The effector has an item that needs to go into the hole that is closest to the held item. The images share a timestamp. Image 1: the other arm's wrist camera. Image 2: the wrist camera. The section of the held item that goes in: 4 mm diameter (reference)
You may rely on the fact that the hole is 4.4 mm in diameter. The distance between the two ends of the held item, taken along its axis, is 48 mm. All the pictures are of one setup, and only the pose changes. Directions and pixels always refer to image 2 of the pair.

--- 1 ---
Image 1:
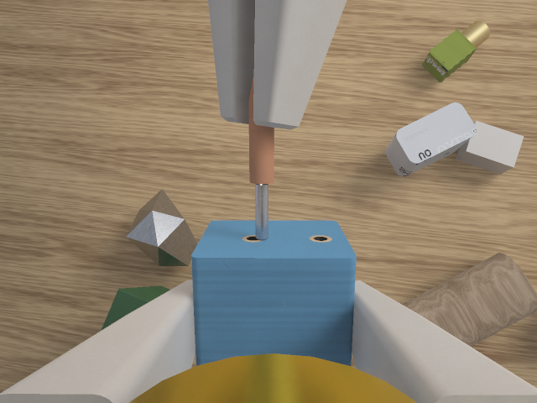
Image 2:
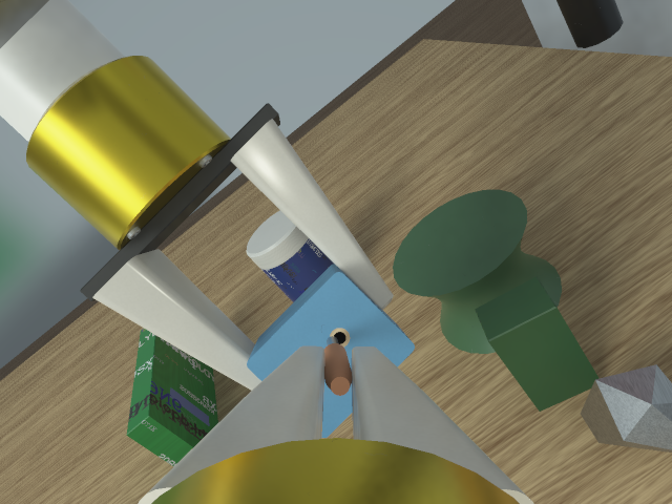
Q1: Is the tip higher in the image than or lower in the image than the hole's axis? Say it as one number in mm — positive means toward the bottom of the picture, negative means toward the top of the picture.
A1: 1

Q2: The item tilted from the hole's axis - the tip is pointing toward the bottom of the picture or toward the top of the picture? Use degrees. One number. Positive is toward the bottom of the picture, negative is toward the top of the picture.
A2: 0

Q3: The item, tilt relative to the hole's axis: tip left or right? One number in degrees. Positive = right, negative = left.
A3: 0

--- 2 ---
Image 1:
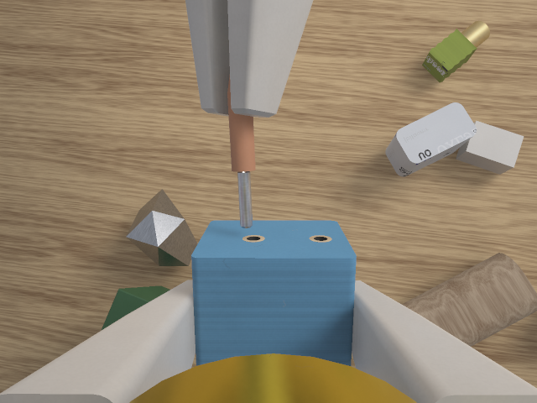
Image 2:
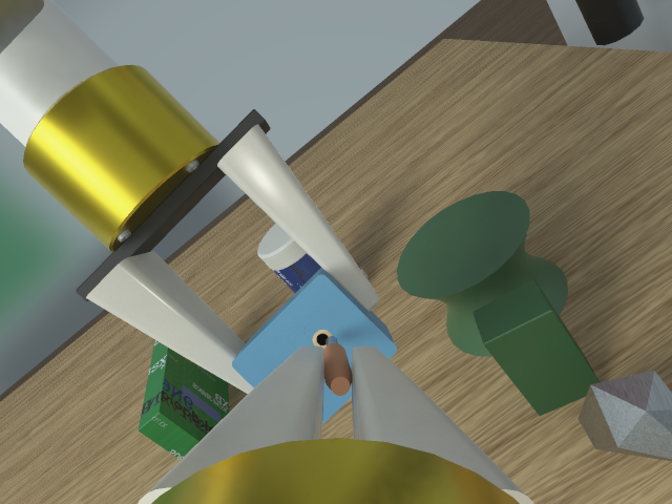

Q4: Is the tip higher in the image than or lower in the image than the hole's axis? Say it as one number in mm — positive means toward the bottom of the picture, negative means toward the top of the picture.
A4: 0

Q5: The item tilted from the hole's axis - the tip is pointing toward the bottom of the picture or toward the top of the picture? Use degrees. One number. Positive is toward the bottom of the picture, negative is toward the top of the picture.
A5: 0

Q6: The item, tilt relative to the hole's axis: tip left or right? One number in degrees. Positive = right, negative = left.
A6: -3

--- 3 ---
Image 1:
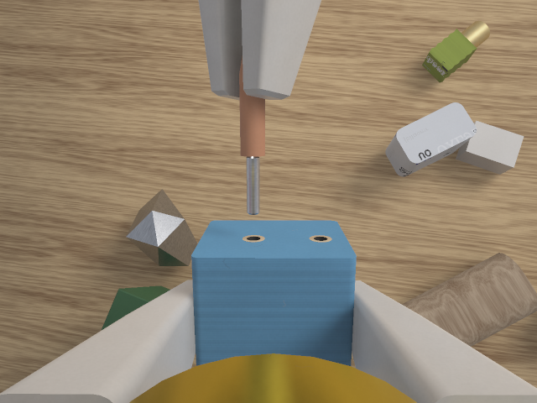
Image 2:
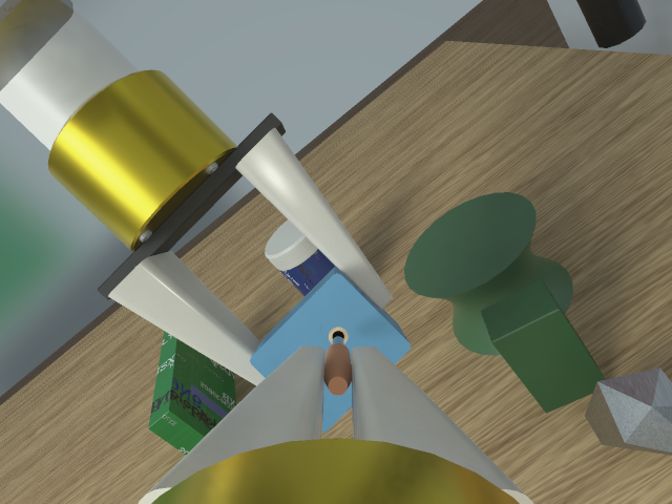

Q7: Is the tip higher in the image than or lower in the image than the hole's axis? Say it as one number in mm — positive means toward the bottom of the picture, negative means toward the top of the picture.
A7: 0

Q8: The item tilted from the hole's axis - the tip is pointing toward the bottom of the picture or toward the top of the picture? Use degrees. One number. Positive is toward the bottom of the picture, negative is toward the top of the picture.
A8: 0

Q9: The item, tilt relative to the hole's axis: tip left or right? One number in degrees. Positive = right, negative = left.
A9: 0

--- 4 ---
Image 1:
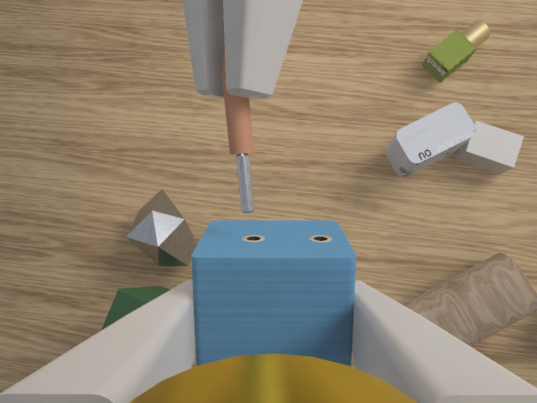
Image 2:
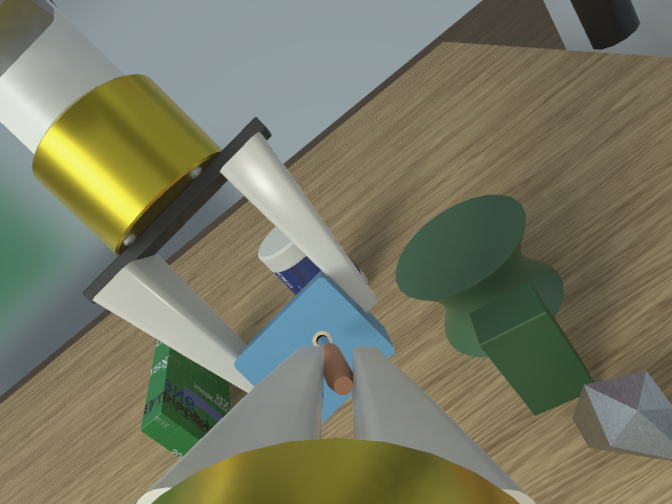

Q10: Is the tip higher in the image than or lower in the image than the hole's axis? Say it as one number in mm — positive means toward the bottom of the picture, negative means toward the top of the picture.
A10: -2

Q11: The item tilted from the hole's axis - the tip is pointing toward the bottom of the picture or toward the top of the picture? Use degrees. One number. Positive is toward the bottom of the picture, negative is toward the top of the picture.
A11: 0

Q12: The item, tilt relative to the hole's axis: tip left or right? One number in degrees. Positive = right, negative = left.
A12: -8

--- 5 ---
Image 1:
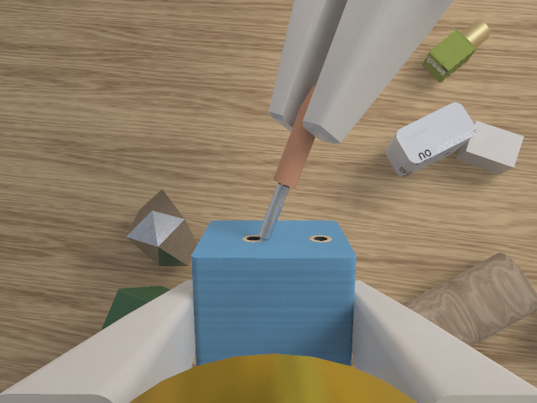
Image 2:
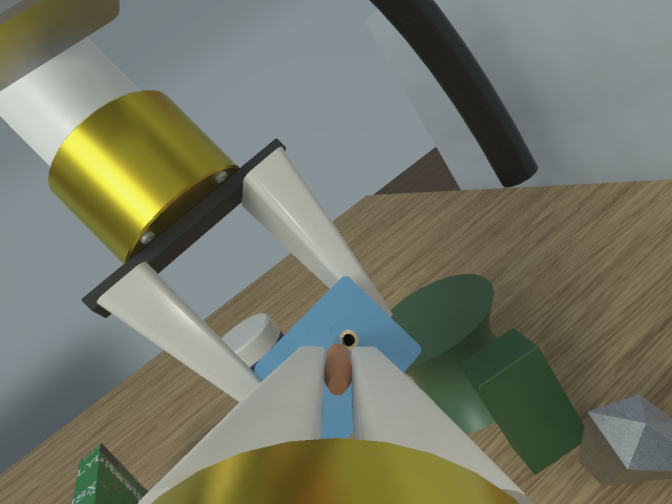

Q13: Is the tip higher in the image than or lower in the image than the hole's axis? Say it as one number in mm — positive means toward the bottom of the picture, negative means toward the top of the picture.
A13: 1

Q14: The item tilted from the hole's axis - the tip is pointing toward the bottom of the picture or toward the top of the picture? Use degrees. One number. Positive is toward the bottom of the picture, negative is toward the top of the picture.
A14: -19

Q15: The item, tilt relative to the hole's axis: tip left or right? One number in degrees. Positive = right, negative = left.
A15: 9
